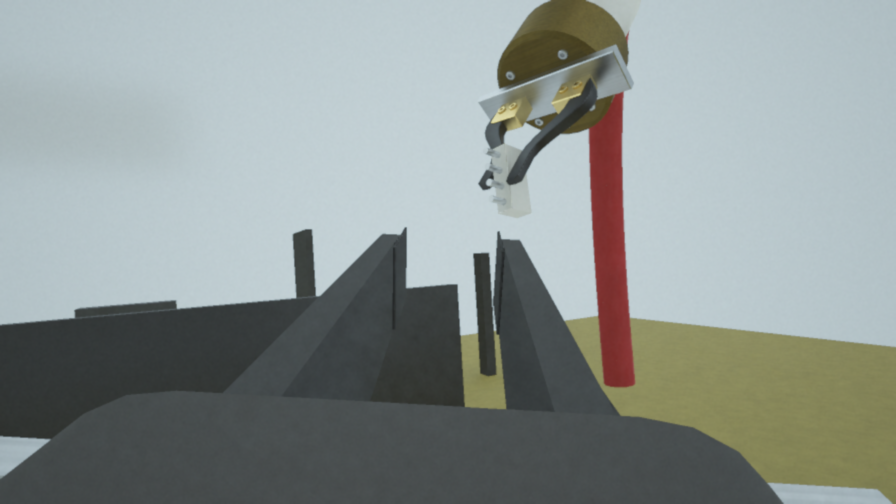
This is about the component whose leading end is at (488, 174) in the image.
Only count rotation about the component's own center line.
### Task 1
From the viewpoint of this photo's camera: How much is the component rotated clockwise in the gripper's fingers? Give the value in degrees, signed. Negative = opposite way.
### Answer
-10
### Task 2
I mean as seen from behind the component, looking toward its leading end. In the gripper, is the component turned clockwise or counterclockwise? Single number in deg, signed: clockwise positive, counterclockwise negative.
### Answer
10
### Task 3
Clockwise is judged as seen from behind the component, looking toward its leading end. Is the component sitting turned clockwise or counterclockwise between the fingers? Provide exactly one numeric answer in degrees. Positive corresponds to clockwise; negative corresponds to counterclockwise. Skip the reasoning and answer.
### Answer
10
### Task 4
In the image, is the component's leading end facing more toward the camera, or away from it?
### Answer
Toward
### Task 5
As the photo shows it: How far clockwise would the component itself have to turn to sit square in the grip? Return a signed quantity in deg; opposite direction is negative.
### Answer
10
